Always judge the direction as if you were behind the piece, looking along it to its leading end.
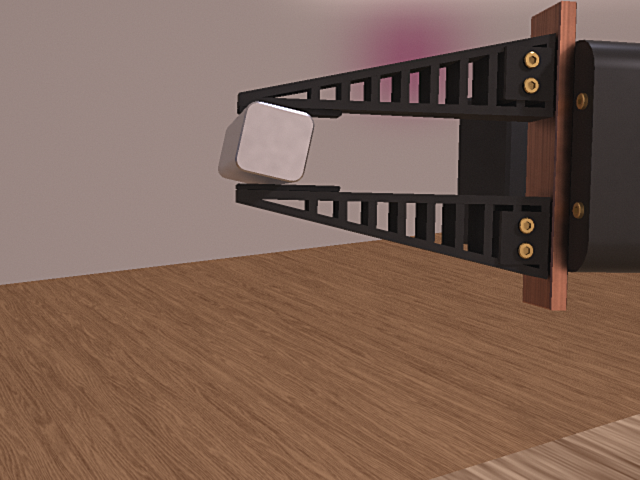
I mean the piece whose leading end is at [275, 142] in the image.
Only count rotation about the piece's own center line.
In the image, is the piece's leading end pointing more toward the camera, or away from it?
Toward

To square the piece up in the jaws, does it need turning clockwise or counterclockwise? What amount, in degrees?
11° clockwise

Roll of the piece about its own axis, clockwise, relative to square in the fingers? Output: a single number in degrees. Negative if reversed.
-11
